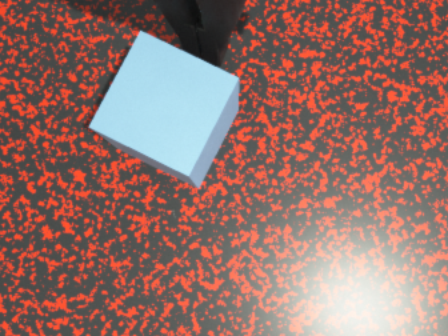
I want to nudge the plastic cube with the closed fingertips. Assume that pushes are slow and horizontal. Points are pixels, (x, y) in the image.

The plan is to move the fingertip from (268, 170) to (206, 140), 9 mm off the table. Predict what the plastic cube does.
It slides along with almost no turn.
